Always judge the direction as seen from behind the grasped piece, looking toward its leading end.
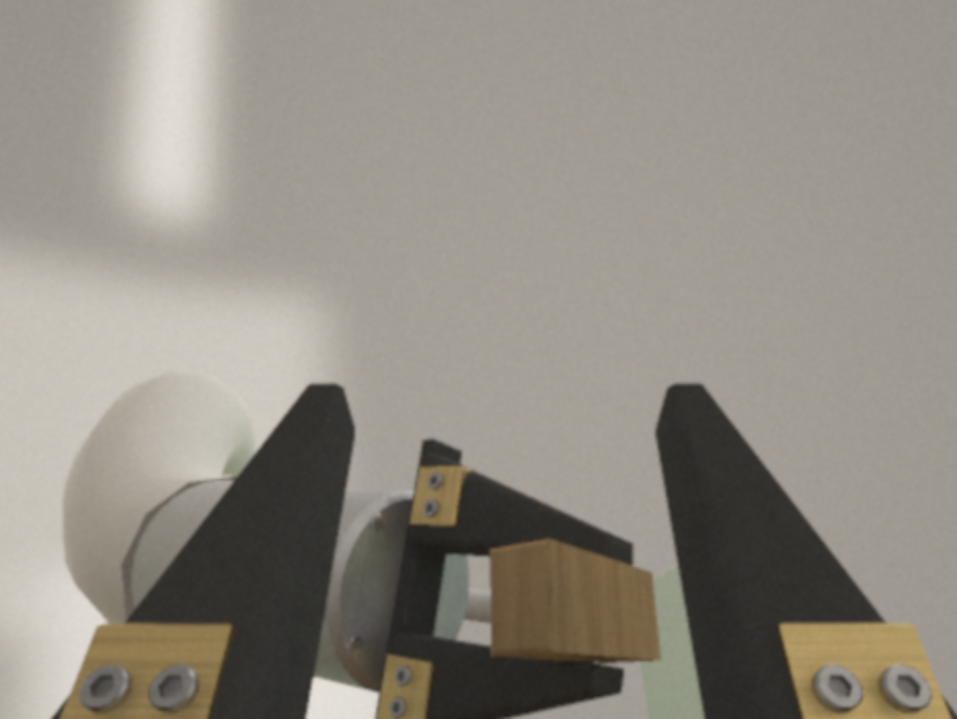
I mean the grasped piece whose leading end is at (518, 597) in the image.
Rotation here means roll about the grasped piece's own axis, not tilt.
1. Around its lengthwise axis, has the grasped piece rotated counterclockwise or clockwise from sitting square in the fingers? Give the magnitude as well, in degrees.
11° clockwise
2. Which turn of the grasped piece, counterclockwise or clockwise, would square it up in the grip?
counterclockwise
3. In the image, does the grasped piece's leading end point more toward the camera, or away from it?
toward
